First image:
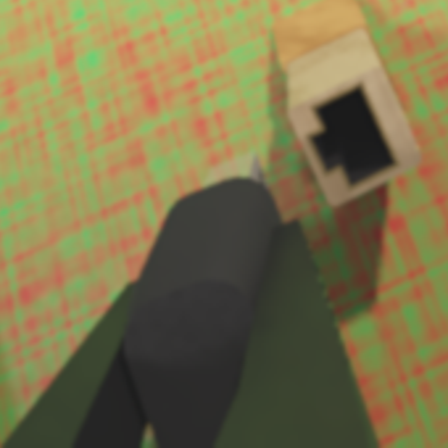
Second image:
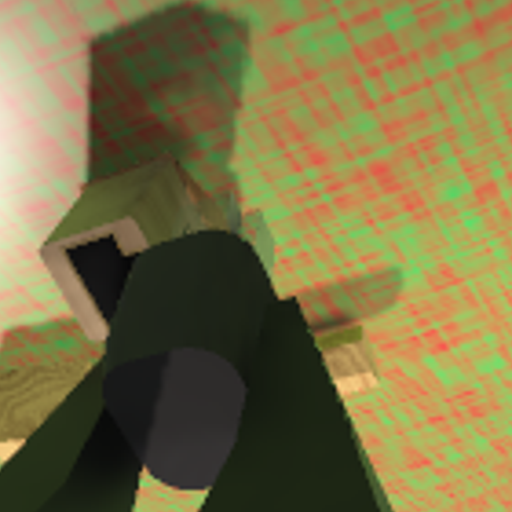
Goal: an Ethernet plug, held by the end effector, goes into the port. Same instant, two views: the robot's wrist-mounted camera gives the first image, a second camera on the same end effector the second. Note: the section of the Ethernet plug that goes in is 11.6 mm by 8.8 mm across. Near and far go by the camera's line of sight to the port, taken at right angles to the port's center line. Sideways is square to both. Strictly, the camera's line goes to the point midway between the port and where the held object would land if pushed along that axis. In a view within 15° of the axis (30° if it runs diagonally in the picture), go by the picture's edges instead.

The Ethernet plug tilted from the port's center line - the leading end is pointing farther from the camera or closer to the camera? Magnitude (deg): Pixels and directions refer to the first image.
Farther, 2.1°

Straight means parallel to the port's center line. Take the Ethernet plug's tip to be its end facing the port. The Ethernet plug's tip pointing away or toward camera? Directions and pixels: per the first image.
away
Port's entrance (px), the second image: [110, 282]

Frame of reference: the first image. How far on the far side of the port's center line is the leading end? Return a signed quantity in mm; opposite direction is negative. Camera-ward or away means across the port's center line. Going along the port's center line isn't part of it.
7

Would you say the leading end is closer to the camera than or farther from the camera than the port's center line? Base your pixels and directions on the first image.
Farther
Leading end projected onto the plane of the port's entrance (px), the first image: [248, 196]
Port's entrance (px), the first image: [355, 136]
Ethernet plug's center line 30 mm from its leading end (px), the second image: [197, 384]

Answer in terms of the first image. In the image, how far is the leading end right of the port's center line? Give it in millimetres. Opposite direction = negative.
-15

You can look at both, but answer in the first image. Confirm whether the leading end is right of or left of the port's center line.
Left
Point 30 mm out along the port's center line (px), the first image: [384, 254]
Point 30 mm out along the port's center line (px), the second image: [32, 416]
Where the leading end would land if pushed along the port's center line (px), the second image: [225, 236]
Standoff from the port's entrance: 1 mm
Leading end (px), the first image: [248, 199]
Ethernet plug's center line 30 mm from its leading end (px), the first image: [214, 334]
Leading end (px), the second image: [224, 238]

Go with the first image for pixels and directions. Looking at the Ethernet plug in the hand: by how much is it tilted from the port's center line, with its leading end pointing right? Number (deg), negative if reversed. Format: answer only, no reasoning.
4.1

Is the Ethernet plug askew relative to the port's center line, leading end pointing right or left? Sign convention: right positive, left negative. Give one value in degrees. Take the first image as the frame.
4.1

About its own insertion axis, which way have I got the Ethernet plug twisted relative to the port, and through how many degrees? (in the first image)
Clockwise, through 3.8 degrees.

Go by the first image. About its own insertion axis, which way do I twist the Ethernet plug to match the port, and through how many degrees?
Counterclockwise, through 3.8 degrees.

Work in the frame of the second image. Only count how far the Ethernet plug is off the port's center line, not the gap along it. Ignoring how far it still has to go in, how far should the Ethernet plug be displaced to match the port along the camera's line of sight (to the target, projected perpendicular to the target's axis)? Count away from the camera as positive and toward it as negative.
+13 mm
